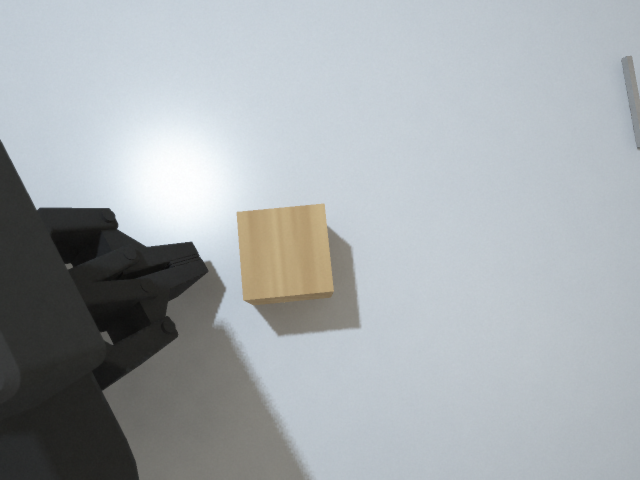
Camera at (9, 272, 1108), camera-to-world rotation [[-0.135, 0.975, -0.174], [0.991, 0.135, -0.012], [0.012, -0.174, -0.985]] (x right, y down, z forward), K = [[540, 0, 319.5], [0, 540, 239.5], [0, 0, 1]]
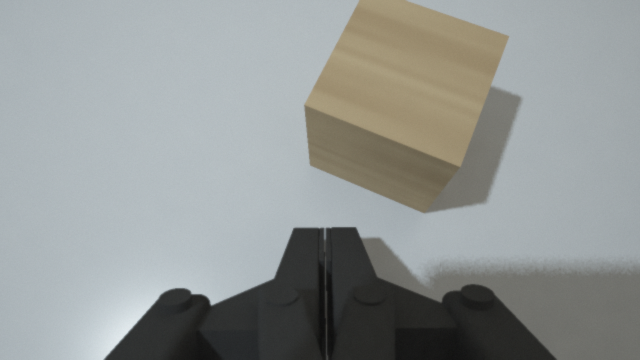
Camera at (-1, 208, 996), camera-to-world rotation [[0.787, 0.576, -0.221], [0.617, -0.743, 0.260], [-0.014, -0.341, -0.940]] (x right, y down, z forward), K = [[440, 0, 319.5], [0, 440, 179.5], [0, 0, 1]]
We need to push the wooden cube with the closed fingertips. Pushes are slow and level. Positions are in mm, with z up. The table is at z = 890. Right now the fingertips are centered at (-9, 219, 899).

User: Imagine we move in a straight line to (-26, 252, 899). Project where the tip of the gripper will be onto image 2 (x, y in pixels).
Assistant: (354, 124)

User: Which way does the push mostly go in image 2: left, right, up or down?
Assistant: up

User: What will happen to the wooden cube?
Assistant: It slides, and turns clockwise by about 30° (seen from above).

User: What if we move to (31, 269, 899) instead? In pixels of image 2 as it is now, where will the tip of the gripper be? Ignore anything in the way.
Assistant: (601, 207)
